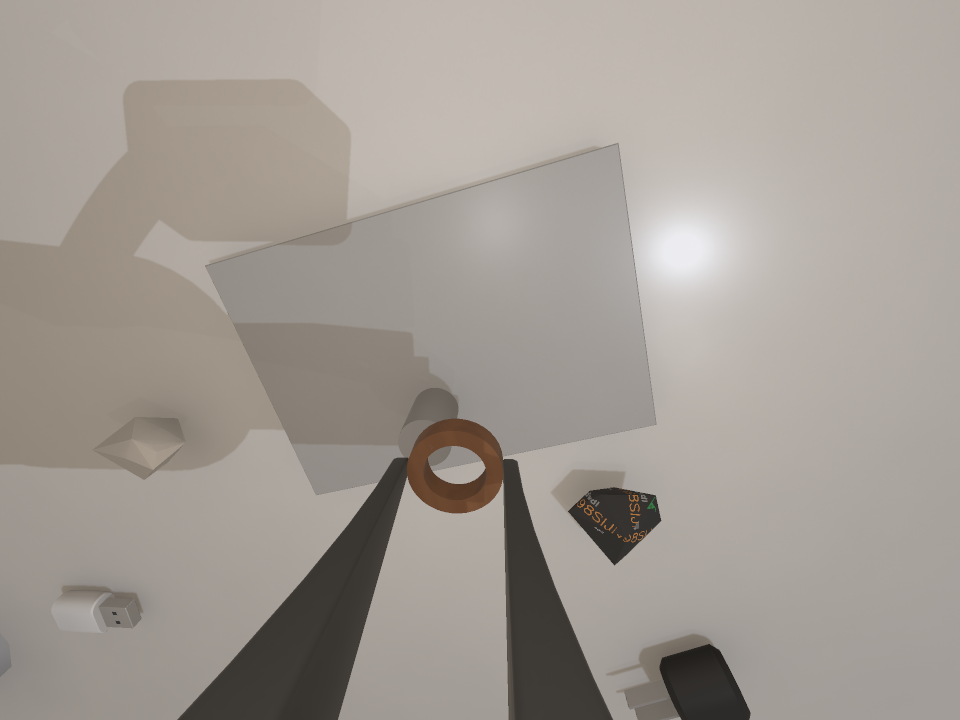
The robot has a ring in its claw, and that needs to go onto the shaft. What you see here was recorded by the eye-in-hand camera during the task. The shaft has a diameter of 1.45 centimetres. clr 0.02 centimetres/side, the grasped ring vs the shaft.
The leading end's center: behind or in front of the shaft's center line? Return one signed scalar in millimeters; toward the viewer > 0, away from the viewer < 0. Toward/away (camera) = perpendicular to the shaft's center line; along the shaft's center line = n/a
2.7

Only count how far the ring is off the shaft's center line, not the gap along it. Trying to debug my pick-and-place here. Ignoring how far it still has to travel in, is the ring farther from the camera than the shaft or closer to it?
Closer
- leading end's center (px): (457, 458)
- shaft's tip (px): (424, 443)
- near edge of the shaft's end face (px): (429, 420)
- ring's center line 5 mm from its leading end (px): (455, 470)
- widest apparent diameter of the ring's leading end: 91 px
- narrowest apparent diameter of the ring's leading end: 78 px
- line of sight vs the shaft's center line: 33°
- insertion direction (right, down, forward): [0.04, -0.33, 0.94]
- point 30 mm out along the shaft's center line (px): (398, 525)
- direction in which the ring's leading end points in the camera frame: [0.05, -0.32, 0.95]
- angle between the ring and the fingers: 1°
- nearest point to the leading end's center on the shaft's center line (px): (419, 459)
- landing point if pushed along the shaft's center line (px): (460, 442)
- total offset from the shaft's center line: 9.5 mm
